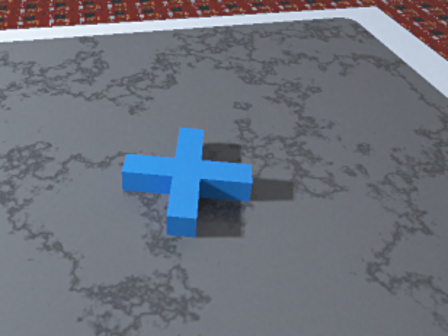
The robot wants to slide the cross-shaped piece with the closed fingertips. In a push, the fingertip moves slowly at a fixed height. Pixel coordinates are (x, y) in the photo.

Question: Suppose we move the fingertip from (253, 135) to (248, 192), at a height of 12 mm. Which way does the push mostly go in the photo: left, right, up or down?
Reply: down

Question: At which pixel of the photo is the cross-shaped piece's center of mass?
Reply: (186, 177)

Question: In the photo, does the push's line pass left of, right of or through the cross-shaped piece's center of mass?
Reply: Right of it

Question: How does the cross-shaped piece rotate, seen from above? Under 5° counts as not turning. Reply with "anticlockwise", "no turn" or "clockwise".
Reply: clockwise
